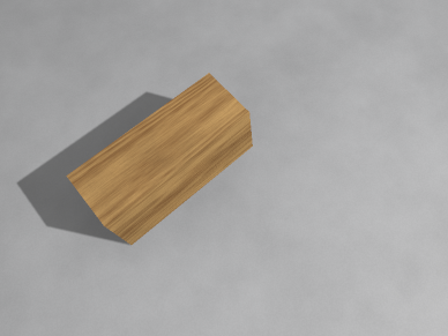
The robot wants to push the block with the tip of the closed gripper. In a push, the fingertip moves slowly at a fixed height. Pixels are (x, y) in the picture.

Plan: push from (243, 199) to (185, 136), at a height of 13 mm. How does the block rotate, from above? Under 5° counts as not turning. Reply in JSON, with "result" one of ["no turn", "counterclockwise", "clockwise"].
{"result": "counterclockwise"}
